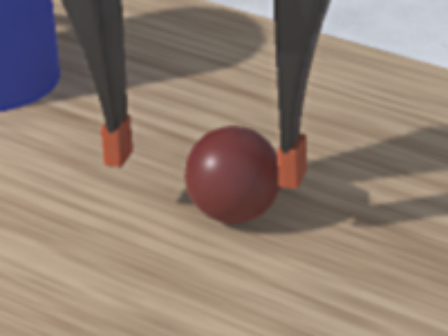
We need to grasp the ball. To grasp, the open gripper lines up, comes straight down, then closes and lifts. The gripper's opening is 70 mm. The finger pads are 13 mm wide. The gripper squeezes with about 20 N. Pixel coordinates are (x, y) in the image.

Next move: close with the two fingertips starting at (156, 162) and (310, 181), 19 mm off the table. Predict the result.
It's held firmly, and lifts cleanly.
